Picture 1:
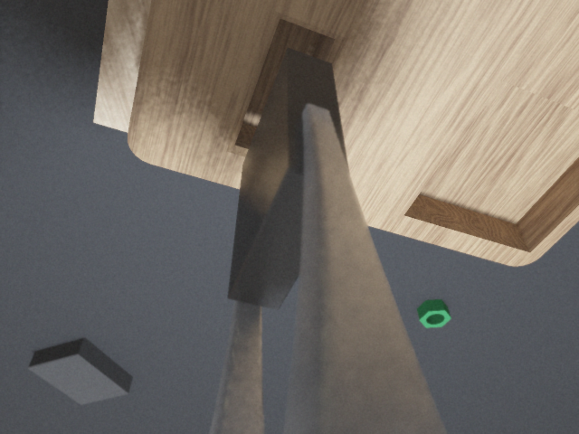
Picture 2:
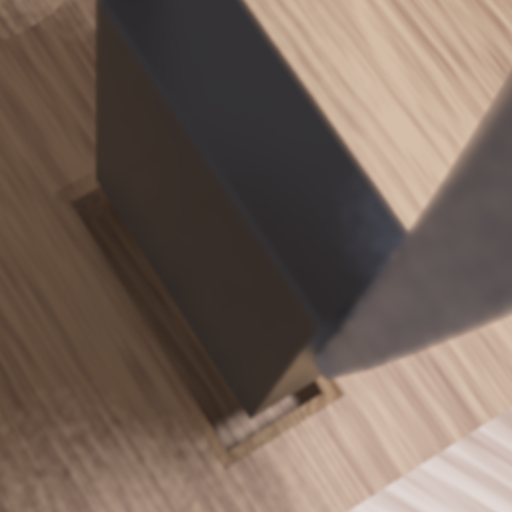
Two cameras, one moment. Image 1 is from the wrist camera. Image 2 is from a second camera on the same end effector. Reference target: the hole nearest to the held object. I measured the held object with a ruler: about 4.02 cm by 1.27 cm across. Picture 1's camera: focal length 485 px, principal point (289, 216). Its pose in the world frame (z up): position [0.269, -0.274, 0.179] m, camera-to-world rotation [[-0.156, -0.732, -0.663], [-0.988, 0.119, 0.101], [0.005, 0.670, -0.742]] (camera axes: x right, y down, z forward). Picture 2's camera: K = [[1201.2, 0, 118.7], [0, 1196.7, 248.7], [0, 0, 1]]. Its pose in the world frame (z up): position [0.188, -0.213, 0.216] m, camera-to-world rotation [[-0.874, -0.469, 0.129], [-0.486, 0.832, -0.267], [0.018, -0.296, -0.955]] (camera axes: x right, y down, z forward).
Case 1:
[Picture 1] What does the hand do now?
It's lined up and straight, so slide it straight in.
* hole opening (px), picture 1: (280, 99)
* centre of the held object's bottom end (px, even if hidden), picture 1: (283, 117)
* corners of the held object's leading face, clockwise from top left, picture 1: (288, 48), (329, 63), (279, 173), (244, 162)
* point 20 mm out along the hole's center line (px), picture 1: (280, 135)
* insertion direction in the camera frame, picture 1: [-0.01, -0.67, 0.74]
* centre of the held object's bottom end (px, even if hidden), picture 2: (209, 274)
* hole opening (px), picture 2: (195, 292)
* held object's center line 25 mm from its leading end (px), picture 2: (227, 217)
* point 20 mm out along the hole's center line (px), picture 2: (206, 252)
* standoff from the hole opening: 0.87 cm
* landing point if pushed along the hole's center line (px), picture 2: (203, 291)
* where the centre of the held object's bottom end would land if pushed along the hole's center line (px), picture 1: (283, 102)

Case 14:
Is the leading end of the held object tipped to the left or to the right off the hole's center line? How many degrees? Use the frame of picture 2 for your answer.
0°

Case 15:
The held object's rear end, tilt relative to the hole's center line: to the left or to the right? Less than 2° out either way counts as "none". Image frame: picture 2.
none
